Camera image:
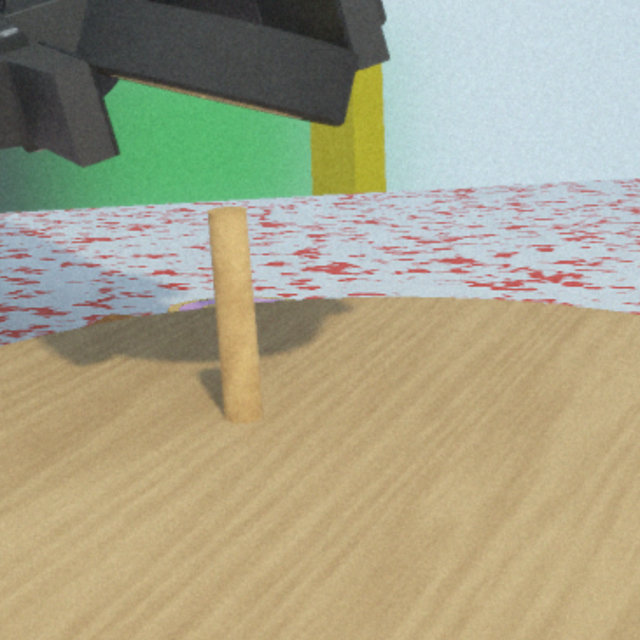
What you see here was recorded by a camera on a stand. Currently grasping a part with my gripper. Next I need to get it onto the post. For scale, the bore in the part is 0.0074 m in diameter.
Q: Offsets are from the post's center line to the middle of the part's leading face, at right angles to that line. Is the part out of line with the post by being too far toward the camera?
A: No
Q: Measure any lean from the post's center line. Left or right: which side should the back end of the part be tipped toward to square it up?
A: Left
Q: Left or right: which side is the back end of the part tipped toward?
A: Right
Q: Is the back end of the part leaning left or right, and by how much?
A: Right, 17°
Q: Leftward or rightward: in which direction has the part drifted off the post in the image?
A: Leftward
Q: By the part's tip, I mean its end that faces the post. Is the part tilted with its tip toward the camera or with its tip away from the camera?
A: It's tilted 8° with its tip toward the camera.
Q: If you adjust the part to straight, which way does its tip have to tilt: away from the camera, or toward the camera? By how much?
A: Away from the camera, 8 degrees
